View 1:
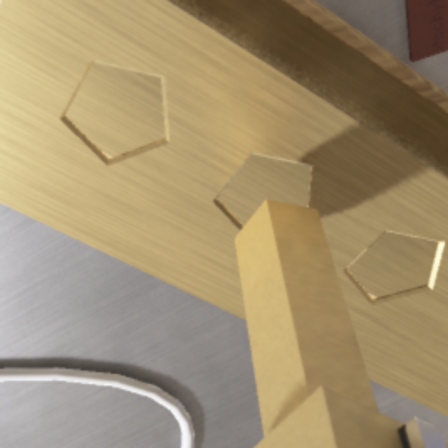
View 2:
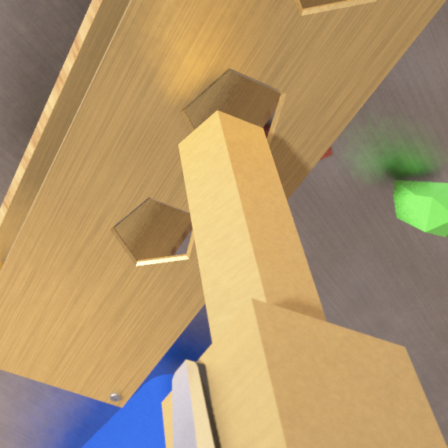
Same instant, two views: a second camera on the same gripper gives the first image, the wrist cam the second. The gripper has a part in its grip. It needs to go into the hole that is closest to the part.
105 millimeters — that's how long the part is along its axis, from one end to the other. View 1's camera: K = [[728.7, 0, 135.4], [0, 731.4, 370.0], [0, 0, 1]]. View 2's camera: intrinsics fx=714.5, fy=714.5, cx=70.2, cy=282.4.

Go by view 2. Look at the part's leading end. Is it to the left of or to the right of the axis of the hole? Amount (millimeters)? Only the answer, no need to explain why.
4.4 mm left
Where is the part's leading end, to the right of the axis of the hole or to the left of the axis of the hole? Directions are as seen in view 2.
Left
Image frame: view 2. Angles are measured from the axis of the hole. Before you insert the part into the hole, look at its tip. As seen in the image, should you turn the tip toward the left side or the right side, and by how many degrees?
The right side, 3 degrees
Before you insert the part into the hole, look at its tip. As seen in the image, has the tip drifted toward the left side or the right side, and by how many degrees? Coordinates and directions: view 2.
The left side, 3 degrees
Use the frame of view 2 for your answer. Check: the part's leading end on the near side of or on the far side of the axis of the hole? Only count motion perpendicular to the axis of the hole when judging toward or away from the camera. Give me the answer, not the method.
Far side
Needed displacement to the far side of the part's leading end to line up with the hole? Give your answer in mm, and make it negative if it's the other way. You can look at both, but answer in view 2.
-1.8
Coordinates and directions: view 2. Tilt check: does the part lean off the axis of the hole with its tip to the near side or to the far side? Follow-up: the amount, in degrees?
2 degrees to the near side
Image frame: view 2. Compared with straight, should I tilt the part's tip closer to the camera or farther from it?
Farther from the camera.
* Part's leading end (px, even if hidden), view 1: (278, 232)
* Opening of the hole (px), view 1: (268, 197)
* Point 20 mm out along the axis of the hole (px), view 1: (274, 247)
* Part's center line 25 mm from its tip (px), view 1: (292, 295)
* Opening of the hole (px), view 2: (233, 117)
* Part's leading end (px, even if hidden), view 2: (220, 144)
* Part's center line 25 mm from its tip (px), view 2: (235, 206)
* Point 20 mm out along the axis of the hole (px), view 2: (242, 160)
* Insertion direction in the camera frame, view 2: [0.07, -0.68, 0.73]
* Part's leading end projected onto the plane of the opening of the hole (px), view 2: (217, 127)
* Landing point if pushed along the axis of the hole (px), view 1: (275, 211)
